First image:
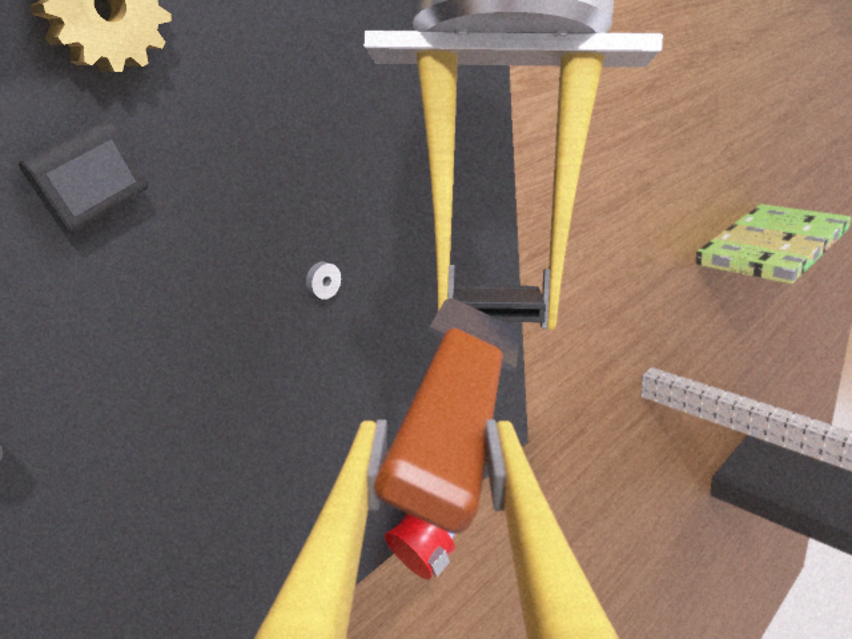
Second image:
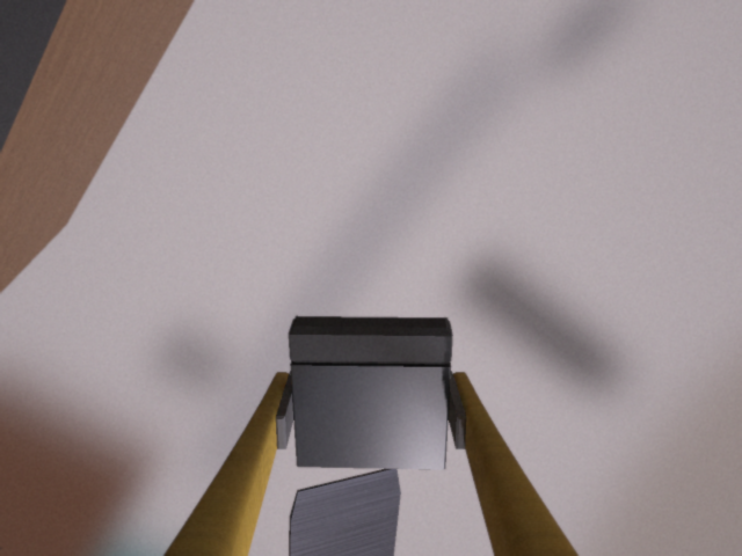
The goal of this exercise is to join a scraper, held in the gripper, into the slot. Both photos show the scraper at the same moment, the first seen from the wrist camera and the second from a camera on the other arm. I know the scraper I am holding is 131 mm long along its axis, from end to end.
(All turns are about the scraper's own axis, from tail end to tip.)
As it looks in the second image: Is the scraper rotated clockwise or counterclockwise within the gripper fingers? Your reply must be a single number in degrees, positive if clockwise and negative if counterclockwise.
-24
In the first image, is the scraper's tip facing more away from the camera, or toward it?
away
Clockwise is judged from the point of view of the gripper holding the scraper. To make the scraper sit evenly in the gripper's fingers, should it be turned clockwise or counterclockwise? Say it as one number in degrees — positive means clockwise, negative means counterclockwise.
-24
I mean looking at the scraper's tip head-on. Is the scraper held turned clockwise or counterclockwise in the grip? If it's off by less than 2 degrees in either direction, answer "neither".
counterclockwise
